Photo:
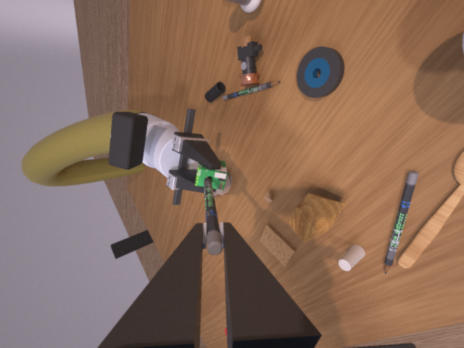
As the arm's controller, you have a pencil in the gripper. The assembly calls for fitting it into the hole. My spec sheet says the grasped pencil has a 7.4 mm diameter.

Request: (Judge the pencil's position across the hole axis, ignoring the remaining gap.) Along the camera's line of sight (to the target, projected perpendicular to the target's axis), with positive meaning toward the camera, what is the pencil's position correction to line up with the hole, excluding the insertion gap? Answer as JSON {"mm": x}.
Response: {"mm": -9}
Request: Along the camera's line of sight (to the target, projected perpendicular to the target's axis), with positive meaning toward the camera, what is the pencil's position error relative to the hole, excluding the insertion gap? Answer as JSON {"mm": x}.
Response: {"mm": 9}
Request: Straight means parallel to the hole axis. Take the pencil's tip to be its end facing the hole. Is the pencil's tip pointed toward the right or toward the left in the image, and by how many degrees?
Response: Toward the left, 3°
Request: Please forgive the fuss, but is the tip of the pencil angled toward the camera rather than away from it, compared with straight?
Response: No
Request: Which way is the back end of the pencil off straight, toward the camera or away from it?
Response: Toward the camera, by 2°.
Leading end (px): (207, 176)
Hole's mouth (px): (209, 179)
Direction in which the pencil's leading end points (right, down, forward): [-0.14, -0.27, 0.95]
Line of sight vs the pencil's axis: 16 degrees
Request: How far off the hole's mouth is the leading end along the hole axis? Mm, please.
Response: Can't tell exactly at this size: roughly 9 to 34 mm. A closer look would settle it.
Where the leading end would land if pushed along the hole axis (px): (207, 171)
